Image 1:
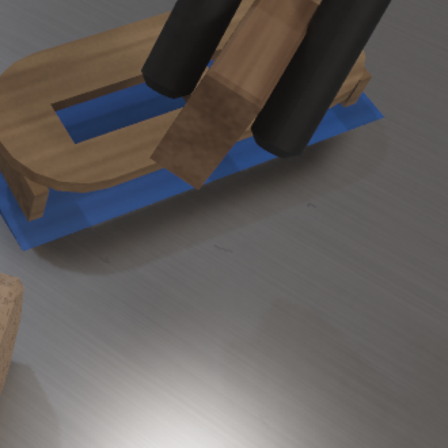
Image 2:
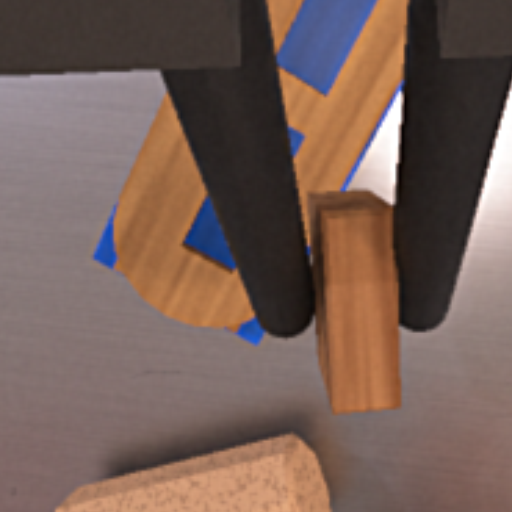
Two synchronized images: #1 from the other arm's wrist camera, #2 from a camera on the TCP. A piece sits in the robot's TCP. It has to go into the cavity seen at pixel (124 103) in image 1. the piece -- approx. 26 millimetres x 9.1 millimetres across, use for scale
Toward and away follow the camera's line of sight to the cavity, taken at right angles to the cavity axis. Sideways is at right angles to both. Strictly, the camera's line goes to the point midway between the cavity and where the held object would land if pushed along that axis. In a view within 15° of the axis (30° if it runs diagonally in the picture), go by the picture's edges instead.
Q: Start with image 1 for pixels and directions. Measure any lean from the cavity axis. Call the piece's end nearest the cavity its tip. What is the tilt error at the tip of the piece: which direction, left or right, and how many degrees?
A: Left, 8°
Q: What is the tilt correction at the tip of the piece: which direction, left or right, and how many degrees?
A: Right, 8°
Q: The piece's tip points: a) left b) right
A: a
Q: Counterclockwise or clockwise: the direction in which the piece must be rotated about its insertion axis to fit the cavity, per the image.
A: clockwise
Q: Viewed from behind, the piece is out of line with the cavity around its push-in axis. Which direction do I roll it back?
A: Clockwise
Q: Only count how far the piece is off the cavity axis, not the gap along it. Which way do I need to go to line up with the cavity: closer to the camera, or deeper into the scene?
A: Deeper into the scene.
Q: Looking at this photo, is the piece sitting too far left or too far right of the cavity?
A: It's sitting too far right.
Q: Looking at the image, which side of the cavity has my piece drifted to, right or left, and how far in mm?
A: Right, 14.5 mm
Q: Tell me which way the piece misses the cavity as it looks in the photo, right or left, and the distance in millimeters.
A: Right, 14.5 millimeters
